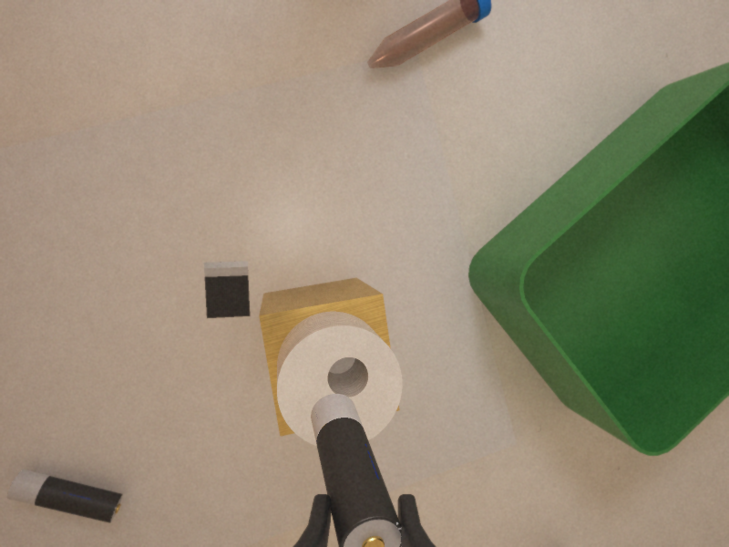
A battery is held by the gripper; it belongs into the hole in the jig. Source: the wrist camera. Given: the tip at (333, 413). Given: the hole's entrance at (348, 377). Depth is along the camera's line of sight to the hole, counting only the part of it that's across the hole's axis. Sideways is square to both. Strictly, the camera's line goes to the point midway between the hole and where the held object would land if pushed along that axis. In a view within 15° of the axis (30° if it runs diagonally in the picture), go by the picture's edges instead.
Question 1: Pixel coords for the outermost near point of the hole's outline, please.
(341, 358)

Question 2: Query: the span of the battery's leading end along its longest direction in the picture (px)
46

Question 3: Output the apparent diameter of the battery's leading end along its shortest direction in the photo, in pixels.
38

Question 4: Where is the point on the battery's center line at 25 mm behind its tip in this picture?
(345, 452)

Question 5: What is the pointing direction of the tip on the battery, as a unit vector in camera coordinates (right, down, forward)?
[-0.23, -0.29, 0.93]

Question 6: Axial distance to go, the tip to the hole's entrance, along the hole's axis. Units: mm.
30 mm

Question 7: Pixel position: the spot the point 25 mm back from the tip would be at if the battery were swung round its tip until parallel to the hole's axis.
(341, 440)

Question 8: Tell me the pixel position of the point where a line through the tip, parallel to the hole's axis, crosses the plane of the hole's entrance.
(326, 389)

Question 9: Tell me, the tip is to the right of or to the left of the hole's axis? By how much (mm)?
11 mm left

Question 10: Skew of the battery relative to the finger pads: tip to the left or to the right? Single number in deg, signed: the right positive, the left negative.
-13

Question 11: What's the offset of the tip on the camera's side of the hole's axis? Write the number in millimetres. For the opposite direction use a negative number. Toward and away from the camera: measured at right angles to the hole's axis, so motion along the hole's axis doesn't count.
-1

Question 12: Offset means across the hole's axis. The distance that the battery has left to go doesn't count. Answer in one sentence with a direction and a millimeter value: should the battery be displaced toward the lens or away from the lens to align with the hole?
It should be displaced 1 mm toward the lens.

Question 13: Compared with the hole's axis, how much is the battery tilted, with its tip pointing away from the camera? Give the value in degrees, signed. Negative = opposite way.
-12

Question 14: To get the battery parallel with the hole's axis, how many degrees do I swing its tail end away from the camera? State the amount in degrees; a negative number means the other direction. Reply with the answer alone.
-12
